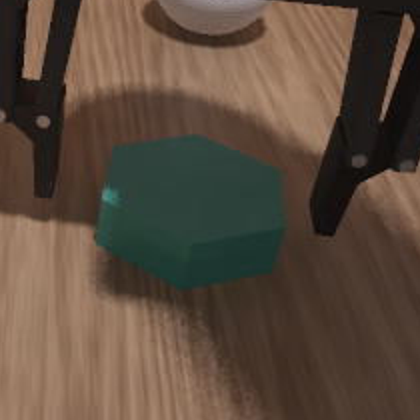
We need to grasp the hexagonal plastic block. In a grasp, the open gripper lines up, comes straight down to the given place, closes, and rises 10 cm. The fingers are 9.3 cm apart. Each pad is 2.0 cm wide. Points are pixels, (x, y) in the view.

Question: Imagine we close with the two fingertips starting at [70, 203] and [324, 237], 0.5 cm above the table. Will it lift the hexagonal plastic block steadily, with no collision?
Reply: Yes
